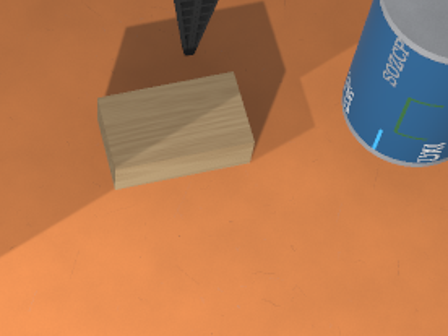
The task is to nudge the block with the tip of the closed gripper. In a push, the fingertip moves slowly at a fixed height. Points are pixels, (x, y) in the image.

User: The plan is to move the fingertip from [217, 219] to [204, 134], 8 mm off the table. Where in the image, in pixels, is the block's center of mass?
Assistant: [174, 130]

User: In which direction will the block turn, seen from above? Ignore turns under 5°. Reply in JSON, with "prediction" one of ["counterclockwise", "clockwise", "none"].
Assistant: {"prediction": "counterclockwise"}
